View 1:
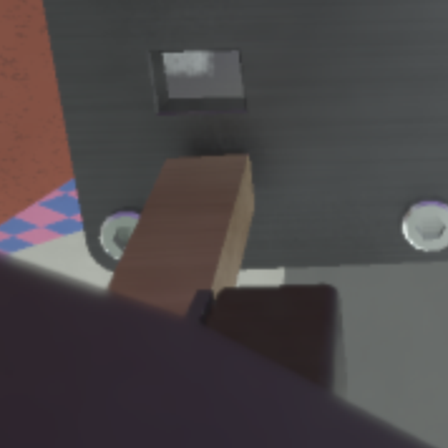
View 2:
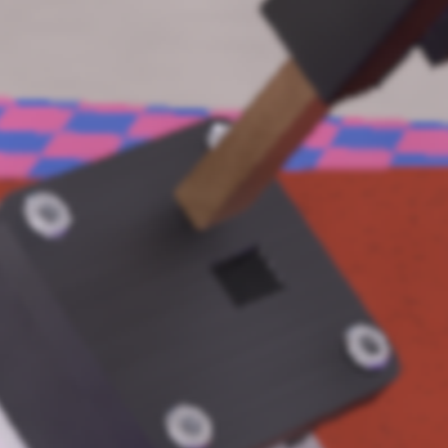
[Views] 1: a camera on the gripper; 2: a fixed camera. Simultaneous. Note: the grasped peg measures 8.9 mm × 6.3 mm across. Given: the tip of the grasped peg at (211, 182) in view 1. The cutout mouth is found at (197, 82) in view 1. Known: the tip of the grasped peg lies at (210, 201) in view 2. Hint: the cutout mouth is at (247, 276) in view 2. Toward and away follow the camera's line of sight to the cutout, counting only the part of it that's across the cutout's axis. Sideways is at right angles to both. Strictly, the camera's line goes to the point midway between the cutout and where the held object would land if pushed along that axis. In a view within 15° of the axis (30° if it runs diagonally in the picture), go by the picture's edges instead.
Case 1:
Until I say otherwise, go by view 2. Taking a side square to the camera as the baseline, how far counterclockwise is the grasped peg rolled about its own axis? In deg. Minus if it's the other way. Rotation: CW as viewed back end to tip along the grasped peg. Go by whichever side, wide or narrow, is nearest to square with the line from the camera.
-20
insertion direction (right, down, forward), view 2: [-0.57, 0.62, 0.53]

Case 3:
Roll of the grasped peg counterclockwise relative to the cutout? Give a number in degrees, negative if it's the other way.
0
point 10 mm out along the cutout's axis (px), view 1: (177, 111)
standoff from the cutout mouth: 3 mm
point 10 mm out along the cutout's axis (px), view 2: (284, 235)
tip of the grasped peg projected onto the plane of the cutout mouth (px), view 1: (216, 172)
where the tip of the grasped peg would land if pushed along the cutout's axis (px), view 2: (199, 213)

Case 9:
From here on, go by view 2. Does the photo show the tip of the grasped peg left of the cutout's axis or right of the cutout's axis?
left

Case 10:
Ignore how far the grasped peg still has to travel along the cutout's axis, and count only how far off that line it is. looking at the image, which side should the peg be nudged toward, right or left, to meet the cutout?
right
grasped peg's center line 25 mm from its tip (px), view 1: (176, 284)
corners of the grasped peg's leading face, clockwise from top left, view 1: (166, 158), (248, 154), (254, 205), (174, 210)

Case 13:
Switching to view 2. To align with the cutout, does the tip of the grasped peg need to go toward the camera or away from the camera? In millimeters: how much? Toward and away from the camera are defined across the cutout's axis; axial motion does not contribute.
toward, 3 mm

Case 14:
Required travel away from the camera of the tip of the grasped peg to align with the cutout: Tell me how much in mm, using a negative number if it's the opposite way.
-3
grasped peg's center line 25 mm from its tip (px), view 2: (295, 101)

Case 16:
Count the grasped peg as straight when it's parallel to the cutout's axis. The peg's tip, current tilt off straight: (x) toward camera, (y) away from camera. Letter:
y

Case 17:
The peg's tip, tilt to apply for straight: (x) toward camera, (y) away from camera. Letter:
x

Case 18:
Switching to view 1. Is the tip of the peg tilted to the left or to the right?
The tip is tilted to the left.

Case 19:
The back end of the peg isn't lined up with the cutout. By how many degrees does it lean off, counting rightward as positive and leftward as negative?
+3°

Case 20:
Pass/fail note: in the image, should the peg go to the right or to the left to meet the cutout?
To the left
